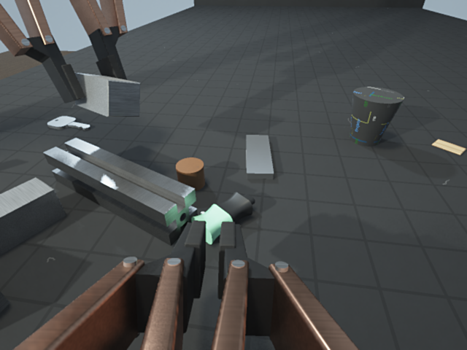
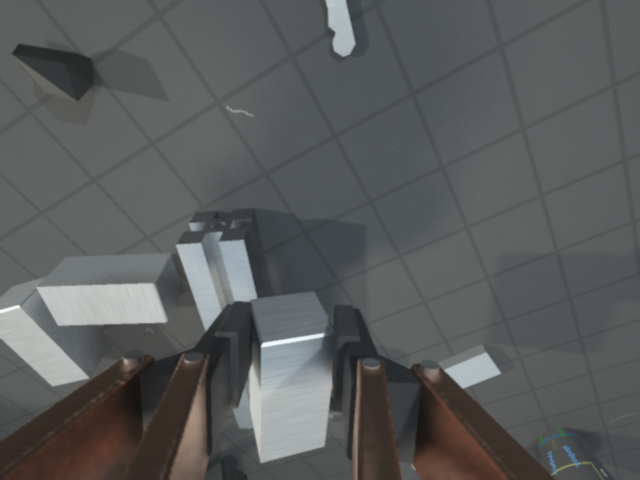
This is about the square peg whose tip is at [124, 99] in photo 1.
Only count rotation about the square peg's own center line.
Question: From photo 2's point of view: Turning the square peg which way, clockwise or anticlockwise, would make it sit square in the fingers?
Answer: clockwise
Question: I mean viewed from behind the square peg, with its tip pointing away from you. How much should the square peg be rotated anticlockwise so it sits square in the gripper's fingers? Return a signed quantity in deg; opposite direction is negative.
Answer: -18.4
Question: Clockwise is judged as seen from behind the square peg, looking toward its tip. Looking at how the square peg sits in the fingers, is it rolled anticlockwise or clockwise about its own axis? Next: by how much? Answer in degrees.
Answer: anticlockwise, 18.4°
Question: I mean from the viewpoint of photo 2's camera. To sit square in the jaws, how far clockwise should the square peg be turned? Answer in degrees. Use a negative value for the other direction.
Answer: 18.4
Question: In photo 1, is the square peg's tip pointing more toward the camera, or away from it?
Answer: toward
